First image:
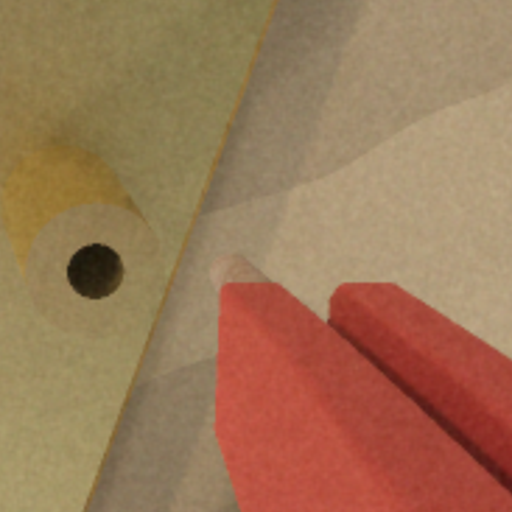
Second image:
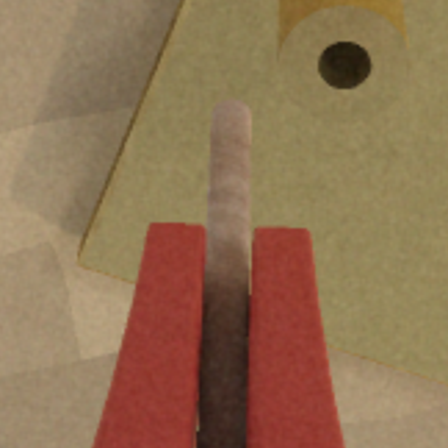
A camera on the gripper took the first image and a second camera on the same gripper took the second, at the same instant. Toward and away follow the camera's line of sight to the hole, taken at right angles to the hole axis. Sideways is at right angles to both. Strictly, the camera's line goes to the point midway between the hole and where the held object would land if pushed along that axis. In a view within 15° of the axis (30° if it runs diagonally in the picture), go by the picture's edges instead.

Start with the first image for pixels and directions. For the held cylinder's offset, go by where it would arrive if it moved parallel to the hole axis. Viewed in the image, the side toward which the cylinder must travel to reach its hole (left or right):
Left

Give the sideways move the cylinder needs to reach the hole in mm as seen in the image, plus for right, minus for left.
-12 mm

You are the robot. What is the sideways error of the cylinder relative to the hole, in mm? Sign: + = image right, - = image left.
+12 mm
